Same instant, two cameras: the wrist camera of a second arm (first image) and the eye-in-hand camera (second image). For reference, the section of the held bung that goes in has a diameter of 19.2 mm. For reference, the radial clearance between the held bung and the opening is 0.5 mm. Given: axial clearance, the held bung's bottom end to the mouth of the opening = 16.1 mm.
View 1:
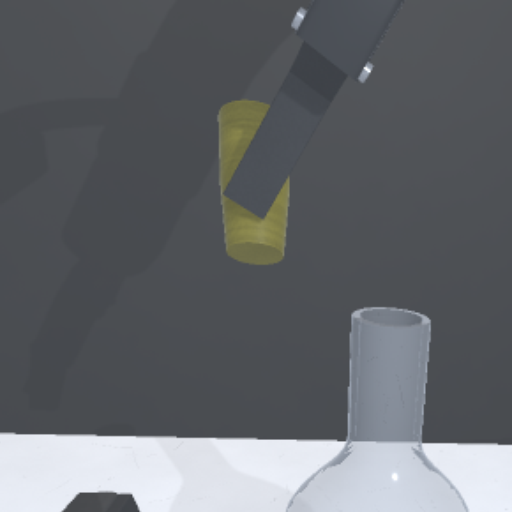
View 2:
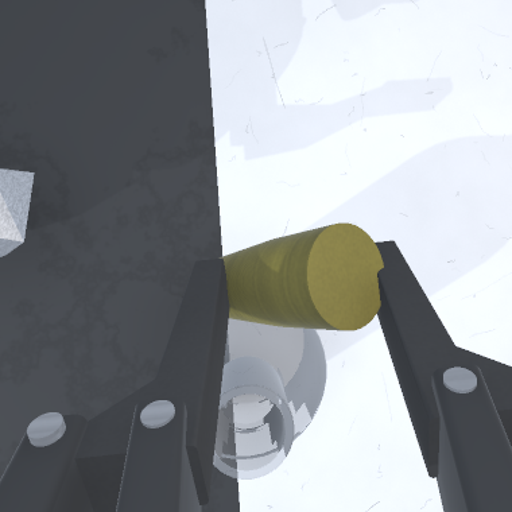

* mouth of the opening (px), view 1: [391, 317]
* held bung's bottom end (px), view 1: [255, 253]
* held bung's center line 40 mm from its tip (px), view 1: [255, 126]
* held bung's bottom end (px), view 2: [232, 286]
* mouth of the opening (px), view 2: [248, 432]
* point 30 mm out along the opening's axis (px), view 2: [250, 476]
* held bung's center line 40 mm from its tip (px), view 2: [343, 276]
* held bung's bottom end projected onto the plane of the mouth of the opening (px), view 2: [233, 283]
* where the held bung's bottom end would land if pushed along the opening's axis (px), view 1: [257, 308]
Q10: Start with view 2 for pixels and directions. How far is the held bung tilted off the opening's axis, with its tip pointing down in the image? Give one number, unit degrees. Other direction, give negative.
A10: 5
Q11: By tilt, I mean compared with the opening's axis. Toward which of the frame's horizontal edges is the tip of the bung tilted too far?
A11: Toward the bottom edge
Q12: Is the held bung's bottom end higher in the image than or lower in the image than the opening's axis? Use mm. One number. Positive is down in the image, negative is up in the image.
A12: -40.0
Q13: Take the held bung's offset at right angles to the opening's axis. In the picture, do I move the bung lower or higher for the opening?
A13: Move it lower in the picture.
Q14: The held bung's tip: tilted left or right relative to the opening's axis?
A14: left
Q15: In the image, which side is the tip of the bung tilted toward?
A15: Left
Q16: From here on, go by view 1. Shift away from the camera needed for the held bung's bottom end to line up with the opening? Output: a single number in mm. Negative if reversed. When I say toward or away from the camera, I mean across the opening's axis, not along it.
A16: 0.3
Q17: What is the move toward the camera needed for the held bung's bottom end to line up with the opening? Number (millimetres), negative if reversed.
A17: -0.3
